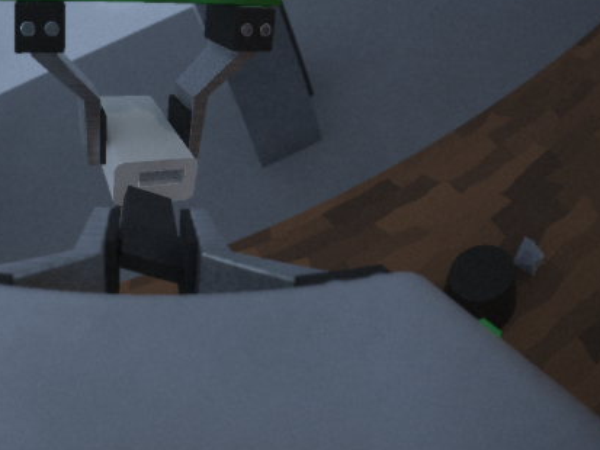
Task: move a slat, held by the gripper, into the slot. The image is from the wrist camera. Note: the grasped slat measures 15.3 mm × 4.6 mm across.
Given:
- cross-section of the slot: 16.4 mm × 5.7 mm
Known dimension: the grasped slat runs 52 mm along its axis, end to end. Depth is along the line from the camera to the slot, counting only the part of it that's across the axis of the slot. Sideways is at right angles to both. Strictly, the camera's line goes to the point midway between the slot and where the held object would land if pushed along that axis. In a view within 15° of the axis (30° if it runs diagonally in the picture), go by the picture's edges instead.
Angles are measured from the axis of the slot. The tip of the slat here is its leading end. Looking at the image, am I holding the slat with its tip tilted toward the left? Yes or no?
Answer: No
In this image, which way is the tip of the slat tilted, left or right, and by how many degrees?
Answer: Right, 6 degrees
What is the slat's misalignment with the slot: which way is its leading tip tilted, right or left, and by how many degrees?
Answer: Right, 6 degrees
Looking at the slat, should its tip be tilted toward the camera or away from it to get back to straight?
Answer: toward
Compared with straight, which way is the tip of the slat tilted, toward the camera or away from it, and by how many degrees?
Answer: Away from the camera, 21°
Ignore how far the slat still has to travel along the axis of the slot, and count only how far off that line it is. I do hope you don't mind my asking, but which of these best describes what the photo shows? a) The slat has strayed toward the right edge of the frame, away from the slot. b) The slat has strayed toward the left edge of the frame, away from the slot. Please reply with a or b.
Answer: b
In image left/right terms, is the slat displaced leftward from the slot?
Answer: Yes
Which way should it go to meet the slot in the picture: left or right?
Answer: Right
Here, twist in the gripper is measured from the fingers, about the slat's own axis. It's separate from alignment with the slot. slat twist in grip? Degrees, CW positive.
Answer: +18°
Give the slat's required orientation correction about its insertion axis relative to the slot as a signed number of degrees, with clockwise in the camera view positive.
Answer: -17°
